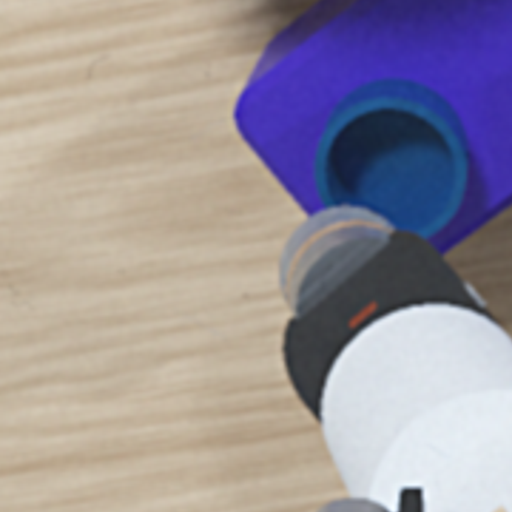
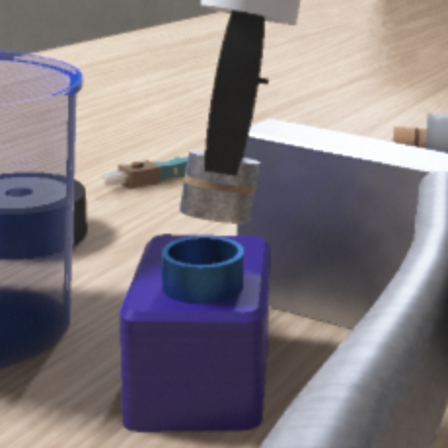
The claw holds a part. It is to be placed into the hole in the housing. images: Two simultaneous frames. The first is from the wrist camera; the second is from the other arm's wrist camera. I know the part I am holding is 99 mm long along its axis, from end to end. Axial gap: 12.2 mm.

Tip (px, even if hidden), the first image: (342, 268)
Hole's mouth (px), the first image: (390, 173)
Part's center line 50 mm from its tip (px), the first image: (439, 427)
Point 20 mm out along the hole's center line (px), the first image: (378, 225)
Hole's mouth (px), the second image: (203, 251)
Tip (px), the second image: (214, 216)
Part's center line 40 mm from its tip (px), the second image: (245, 38)
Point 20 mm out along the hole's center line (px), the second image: (203, 169)
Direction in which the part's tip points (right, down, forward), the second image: [-0.19, 0.98, 0.07]
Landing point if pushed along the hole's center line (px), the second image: (214, 266)
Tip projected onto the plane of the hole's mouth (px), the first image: (351, 235)
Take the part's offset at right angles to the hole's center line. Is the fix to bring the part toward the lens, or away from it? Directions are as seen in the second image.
Away from the lens, 9.1 mm.
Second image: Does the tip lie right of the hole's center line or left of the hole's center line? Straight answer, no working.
Right
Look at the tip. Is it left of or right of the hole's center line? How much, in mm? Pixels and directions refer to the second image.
Right, 2.5 mm
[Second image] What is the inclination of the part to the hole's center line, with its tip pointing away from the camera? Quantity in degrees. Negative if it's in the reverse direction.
-13
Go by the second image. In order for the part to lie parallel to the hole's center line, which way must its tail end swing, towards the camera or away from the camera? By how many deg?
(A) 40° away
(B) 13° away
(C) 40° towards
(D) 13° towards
D
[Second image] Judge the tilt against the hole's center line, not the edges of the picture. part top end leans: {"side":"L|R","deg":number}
{"side":"R","deg":9}
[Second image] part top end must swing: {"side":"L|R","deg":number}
{"side":"L","deg":9}
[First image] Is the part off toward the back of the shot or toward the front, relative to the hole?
Toward the back
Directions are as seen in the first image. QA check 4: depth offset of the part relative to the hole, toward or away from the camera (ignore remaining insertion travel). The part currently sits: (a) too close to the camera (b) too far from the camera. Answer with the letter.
b
